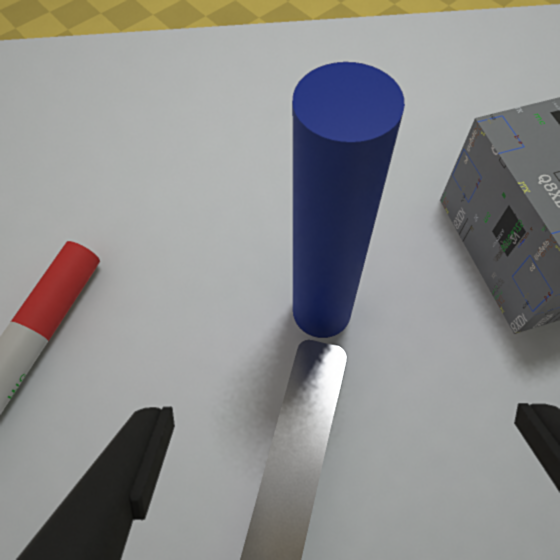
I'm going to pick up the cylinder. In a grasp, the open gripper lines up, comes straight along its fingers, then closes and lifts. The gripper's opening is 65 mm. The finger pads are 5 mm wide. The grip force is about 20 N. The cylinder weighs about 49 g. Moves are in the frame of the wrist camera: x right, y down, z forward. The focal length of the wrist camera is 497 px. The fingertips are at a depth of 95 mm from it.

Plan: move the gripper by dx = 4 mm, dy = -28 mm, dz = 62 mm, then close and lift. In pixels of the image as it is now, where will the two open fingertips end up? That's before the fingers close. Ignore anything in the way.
(228, 273) and (434, 270)

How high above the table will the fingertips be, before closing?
54 mm

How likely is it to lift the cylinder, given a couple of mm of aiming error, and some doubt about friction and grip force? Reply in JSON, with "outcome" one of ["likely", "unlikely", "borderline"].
{"outcome": "unlikely"}

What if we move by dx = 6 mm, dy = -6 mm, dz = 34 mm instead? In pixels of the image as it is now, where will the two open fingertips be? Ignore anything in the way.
(223, 356) and (475, 353)

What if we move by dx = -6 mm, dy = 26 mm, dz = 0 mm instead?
(145, 549) and (485, 547)

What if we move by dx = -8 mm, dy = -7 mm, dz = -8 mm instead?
(116, 386) and (489, 383)

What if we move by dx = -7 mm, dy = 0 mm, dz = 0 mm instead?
(137, 415) and (477, 412)
